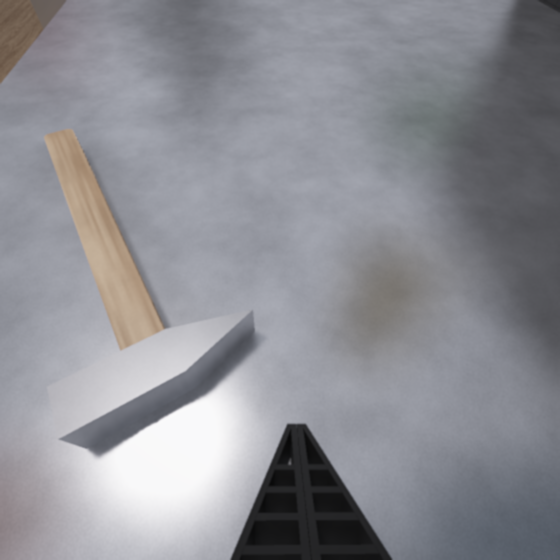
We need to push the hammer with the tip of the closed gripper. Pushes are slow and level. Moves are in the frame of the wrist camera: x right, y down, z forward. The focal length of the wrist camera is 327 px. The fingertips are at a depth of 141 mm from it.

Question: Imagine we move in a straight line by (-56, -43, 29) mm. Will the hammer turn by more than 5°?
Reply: Yes
